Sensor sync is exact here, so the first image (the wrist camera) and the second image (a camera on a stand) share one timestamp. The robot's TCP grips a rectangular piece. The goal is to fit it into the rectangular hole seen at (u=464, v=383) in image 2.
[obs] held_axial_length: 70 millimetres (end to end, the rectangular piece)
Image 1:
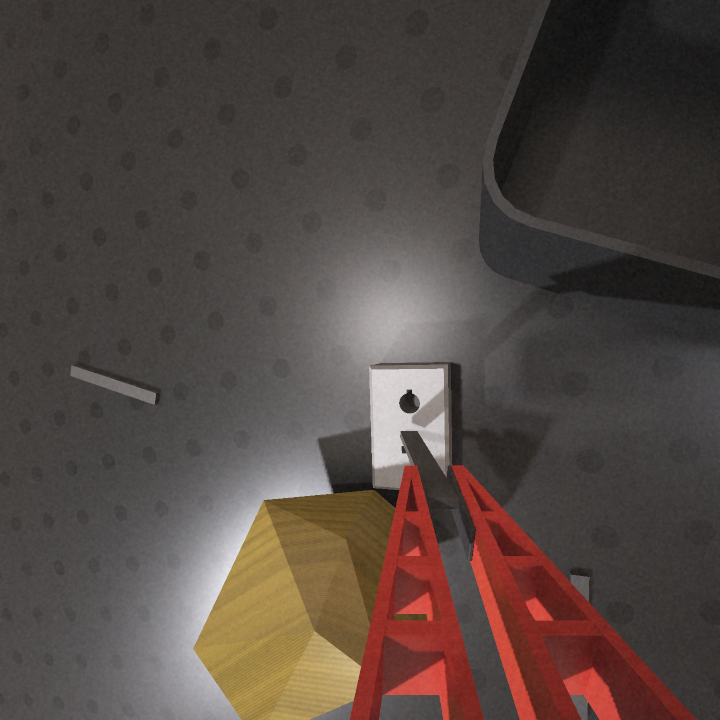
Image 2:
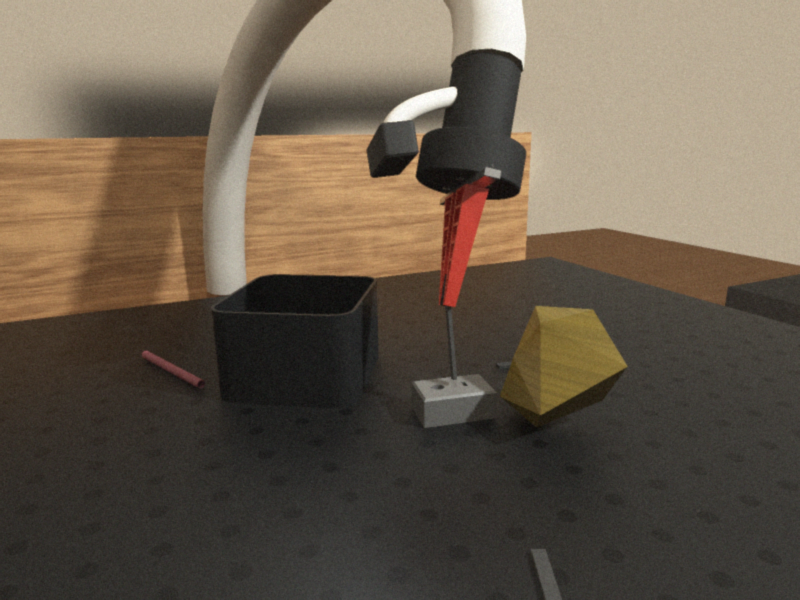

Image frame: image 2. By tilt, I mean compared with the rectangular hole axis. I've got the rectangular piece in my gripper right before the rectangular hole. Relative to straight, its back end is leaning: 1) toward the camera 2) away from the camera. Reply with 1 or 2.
2

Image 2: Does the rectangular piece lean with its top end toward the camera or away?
away

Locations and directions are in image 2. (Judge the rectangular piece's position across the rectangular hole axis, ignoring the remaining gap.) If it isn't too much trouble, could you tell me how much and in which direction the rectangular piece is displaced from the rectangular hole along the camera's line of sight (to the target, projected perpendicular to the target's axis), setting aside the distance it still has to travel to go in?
2.6 mm toward the camera

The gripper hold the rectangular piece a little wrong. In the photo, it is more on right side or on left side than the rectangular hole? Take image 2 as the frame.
Left side

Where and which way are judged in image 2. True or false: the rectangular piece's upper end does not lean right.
true

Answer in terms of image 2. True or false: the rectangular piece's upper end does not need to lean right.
false
